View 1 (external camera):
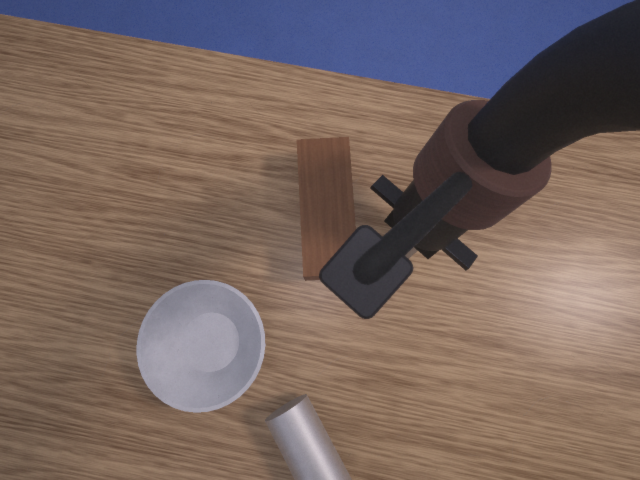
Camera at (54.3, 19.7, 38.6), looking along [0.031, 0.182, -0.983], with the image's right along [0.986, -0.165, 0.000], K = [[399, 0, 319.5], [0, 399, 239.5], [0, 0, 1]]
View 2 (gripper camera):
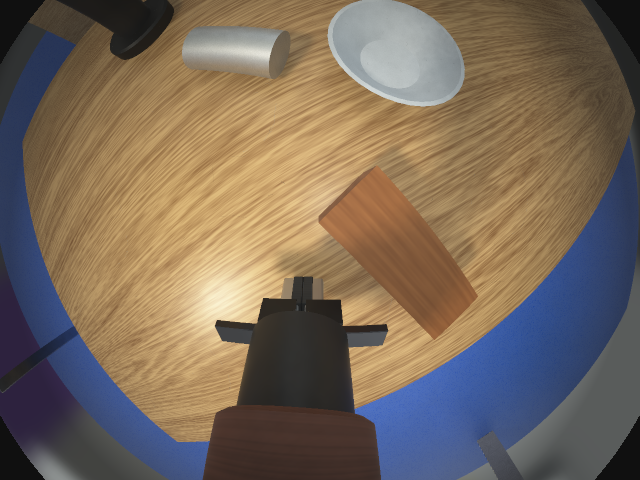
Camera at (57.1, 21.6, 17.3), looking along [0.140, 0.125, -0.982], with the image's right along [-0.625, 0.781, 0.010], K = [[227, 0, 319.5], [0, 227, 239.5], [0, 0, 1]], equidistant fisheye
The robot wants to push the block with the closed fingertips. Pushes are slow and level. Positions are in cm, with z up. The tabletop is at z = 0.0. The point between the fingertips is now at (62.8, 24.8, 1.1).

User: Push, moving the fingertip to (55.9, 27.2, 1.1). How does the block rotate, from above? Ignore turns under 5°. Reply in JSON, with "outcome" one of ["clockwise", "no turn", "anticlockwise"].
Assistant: {"outcome": "clockwise"}

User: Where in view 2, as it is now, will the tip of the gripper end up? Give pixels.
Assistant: (386, 232)

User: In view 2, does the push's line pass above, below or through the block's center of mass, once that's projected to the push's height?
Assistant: Above it

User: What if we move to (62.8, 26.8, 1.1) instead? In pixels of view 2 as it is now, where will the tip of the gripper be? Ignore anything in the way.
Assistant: (323, 298)

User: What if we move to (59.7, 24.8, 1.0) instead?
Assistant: (329, 252)

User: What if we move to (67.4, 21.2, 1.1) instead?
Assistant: (235, 296)

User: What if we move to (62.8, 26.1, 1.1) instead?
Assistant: (316, 293)
